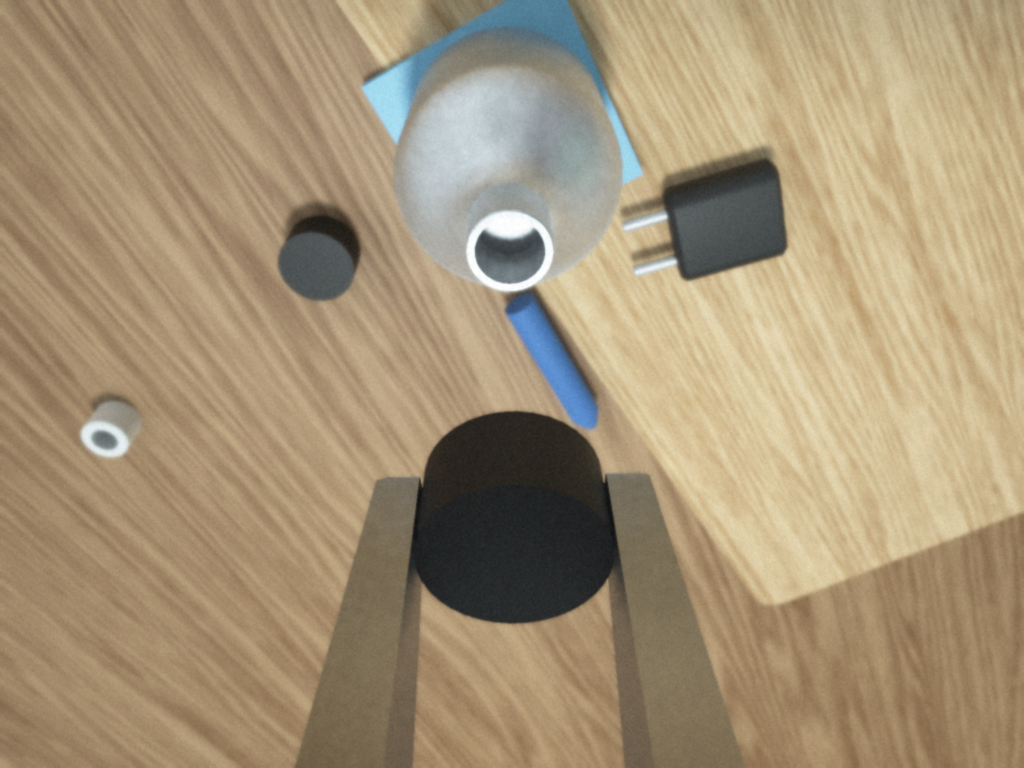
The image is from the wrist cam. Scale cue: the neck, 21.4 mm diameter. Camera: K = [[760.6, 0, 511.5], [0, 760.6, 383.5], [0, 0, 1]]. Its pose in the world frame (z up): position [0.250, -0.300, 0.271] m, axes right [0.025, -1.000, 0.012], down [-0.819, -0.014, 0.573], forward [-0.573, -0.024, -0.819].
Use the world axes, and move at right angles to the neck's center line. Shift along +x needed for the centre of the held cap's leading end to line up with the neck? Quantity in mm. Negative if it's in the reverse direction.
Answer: 1
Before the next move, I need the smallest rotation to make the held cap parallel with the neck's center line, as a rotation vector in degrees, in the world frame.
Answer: [0, 0, 0]
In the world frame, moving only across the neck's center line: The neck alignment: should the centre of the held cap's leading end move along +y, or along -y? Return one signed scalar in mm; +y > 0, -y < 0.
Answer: 0
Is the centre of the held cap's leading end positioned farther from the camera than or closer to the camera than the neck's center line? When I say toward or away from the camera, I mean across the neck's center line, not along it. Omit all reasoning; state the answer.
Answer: Farther
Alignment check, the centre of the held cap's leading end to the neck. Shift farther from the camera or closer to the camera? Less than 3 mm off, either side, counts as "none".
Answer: none
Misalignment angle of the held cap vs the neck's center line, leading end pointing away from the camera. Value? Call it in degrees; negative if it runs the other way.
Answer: 0
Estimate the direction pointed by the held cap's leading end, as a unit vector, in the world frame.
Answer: [0.00, 0.00, -1.00]
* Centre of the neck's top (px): (509, 252)
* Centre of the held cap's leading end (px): (513, 480)
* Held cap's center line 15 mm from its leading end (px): (514, 553)
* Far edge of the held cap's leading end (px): (514, 543)
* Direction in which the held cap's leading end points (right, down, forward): [-0.01, -0.57, 0.82]
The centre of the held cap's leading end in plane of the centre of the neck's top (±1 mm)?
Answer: No
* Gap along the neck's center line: 80 mm
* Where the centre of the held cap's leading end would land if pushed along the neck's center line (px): (508, 256)
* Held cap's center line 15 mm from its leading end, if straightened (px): (514, 553)
